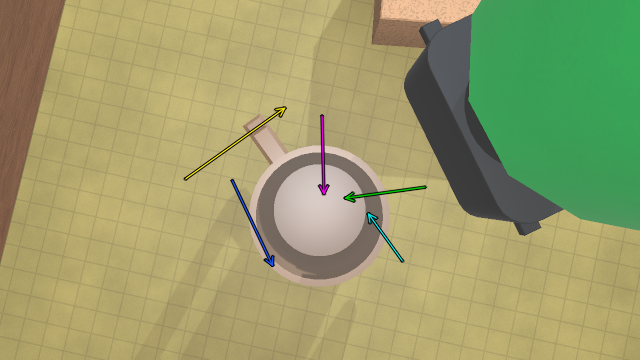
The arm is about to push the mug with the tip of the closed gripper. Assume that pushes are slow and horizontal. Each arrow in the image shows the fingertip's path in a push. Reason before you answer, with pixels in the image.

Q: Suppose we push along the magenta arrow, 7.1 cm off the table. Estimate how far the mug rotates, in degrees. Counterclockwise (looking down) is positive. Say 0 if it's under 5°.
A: Center of mass: (313, 203)
Path: (322, 115) to (323, 193)
Looking along the push, its line passes 0.6 cm left of the center of mass.
Pushing on the left turns it clockwise.
Answer: -12
